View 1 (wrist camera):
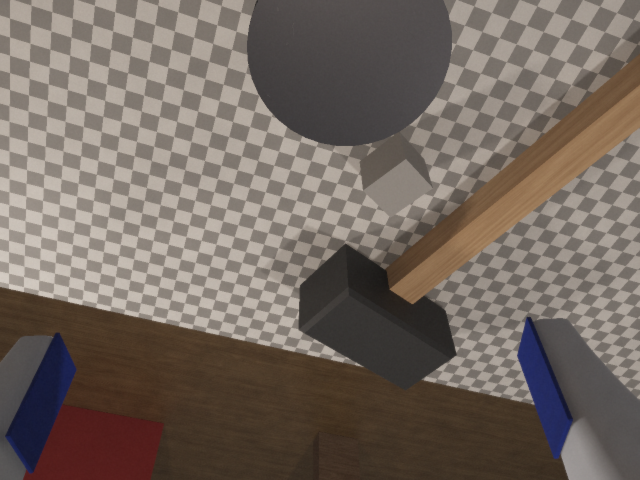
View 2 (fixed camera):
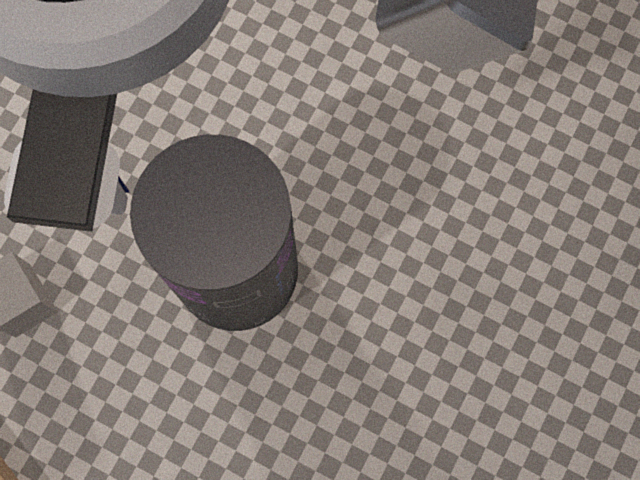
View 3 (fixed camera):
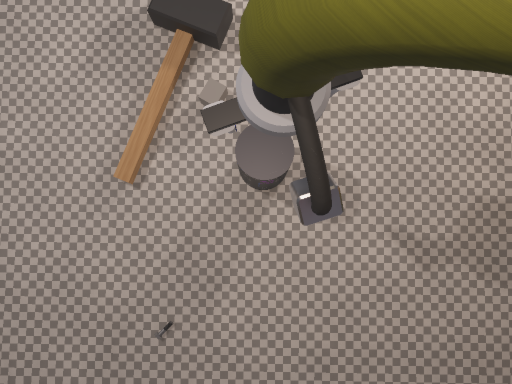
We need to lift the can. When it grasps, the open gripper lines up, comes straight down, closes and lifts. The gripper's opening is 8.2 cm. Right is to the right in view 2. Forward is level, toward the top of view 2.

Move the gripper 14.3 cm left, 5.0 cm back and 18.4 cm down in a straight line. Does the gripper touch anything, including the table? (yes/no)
no
